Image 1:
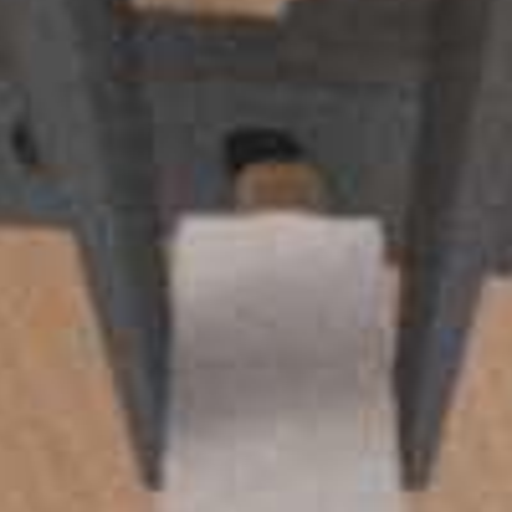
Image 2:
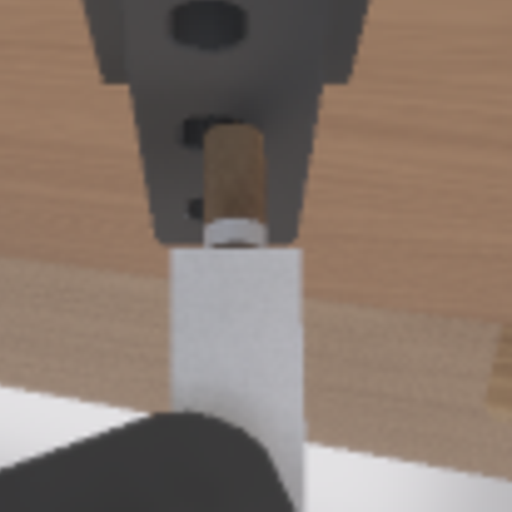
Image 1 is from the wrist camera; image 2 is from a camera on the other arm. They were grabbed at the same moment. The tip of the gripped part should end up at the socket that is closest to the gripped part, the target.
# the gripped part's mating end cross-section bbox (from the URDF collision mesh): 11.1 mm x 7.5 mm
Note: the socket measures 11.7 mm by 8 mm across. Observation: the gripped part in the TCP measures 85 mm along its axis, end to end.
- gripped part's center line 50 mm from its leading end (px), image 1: (281, 421)
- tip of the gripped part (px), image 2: (233, 143)

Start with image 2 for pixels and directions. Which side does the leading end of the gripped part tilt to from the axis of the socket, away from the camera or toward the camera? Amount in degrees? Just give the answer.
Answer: away, 6°

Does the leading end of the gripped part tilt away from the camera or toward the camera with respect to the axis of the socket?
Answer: away
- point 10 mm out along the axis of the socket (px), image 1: (255, 198)
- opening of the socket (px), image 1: (263, 159)
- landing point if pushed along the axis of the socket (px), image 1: (281, 179)
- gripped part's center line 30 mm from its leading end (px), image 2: (236, 375)
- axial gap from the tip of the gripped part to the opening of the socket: 2 mm
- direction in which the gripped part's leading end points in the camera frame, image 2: [-0.01, -0.96, 0.29]
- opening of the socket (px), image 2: (211, 135)

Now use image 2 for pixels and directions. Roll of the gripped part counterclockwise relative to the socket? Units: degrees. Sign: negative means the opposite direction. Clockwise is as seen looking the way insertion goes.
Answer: 0
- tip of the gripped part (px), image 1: (280, 188)
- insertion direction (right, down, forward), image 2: [0.00, -0.98, 0.19]

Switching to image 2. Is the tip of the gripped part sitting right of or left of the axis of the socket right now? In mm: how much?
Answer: right, 3 mm
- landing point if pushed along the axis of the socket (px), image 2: (233, 127)

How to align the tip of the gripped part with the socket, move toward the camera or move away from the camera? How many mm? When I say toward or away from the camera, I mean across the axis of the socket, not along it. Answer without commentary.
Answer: away, 3 mm

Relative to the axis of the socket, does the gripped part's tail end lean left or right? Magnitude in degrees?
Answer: 0°

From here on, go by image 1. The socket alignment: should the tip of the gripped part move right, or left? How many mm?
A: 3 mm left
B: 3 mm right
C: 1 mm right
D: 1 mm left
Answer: A

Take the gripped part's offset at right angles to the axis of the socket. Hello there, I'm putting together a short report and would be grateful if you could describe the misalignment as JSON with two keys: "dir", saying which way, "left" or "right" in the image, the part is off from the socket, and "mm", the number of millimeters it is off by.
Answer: {"dir": "right", "mm": 3}
